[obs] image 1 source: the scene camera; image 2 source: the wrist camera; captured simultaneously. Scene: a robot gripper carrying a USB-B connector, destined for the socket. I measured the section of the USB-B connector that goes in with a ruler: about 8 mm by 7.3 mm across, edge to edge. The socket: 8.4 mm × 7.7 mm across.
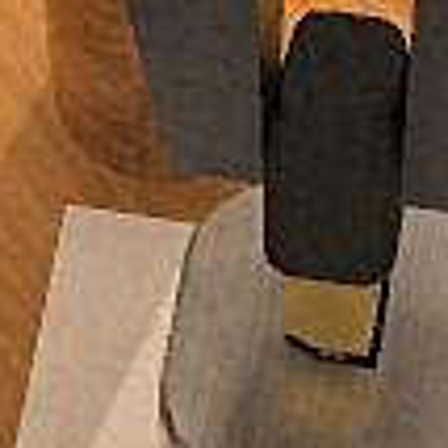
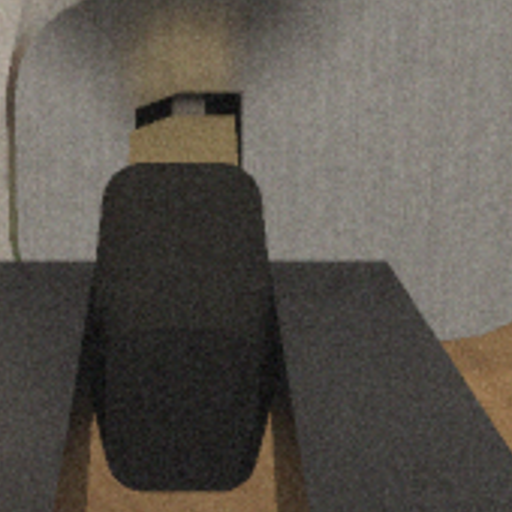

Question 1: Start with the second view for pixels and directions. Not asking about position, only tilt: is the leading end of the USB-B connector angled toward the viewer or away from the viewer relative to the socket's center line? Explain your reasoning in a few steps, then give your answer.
If it were straight, the USB-B connector would be seen about 27° from end-on
It's seen about 24° from end-on
Its back end leans 27 - 24 = 3° toward the viewer, so its leading end points away from the viewer
So: Away
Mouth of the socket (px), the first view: [337, 316]
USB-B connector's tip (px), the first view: [330, 308]
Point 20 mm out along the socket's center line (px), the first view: [346, 182]
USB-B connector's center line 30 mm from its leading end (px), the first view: [343, 74]
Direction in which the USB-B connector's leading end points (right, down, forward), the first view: [-0.06, 0.41, 0.91]
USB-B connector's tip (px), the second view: [182, 167]
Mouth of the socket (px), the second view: [188, 146]
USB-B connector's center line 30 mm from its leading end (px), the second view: [181, 402]
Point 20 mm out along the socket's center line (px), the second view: [193, 298]
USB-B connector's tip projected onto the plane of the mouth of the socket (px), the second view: [181, 153]
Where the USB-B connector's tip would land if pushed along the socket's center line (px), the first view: [329, 321]
